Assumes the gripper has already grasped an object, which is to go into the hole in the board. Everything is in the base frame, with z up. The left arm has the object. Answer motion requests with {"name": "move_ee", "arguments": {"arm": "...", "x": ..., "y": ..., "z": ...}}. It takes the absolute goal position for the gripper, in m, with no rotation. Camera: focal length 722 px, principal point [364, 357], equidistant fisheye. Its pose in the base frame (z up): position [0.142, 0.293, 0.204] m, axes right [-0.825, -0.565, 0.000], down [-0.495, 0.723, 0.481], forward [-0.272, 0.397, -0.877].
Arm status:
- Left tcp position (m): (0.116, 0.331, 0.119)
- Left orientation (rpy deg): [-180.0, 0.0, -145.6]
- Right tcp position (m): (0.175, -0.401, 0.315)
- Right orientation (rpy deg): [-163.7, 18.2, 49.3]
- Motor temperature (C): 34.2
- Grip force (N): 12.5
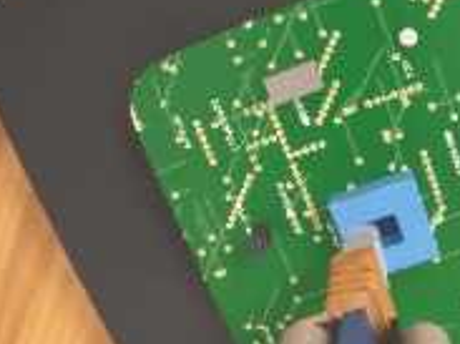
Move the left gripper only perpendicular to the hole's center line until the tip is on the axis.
{"name": "move_ee", "arguments": {"arm": "left", "x": 0.114, "y": 0.328, "z": 0.119}}
